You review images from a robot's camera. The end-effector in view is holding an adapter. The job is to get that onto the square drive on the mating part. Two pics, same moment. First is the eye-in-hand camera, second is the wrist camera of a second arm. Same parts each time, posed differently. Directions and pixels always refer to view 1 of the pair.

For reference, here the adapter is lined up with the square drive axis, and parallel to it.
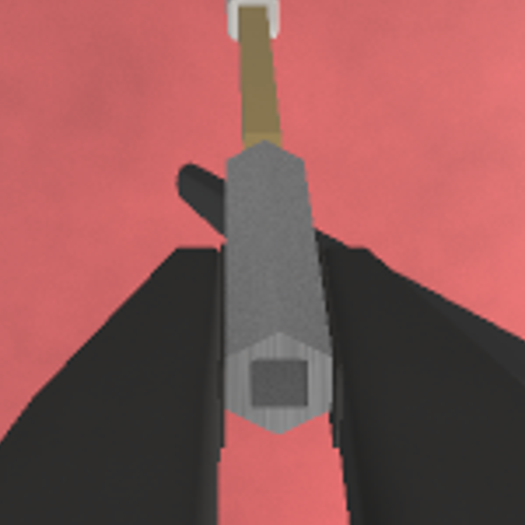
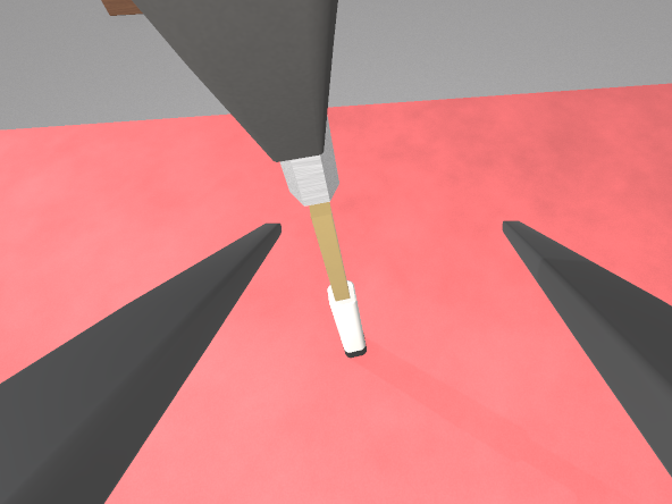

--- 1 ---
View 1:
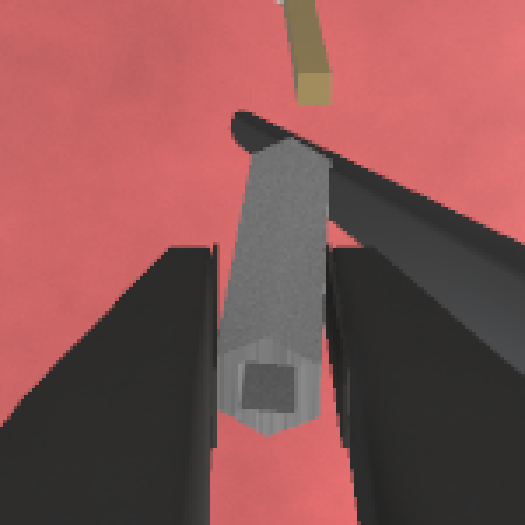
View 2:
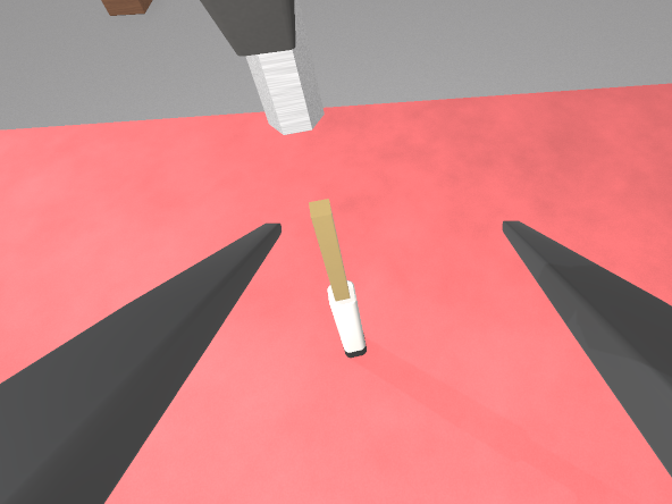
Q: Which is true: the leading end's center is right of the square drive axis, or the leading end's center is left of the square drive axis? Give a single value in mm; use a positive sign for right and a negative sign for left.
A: -6.3

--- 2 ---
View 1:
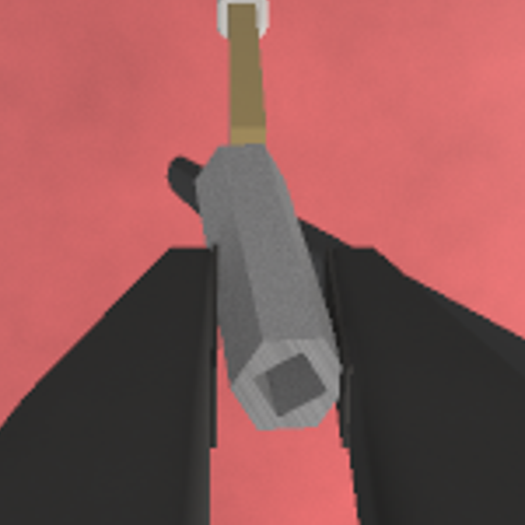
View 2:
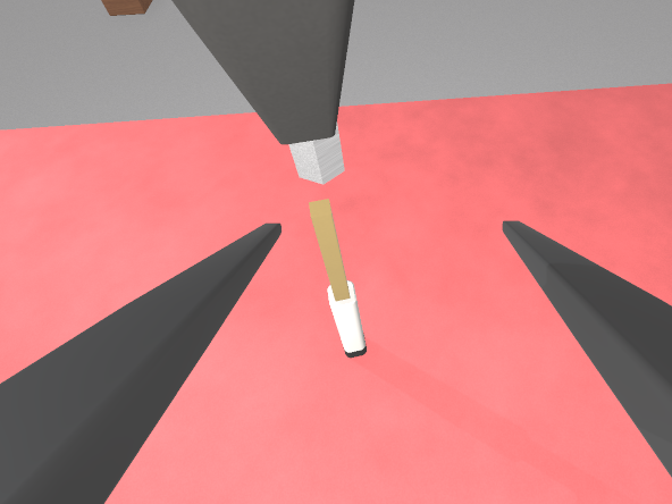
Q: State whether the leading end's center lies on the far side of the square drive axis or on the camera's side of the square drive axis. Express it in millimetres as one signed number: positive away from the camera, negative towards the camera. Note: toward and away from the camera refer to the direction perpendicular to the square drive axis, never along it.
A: -3.2
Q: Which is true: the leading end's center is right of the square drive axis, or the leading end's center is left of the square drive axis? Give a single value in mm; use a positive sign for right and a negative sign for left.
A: -1.7

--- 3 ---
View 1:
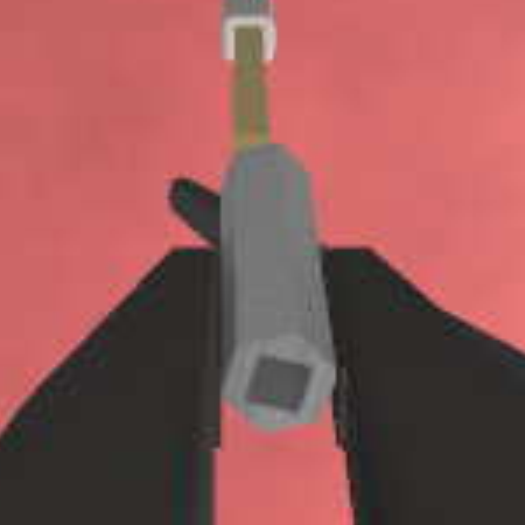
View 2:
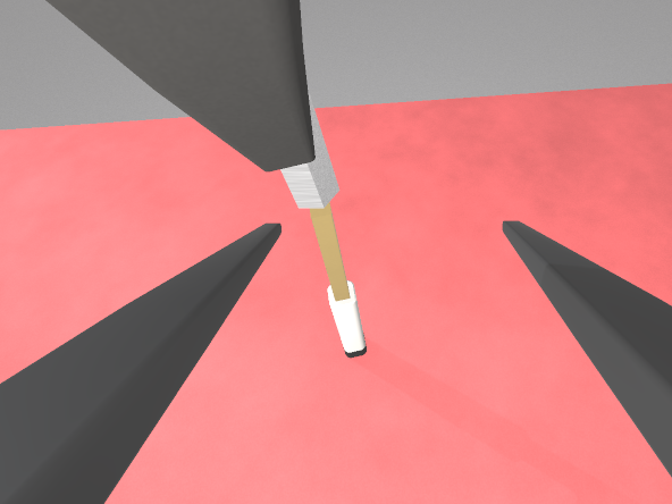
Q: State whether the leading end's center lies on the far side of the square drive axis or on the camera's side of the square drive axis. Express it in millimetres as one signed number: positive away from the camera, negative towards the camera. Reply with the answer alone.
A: +0.1
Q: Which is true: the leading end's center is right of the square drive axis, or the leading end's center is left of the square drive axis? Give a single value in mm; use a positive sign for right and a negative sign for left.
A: +1.9
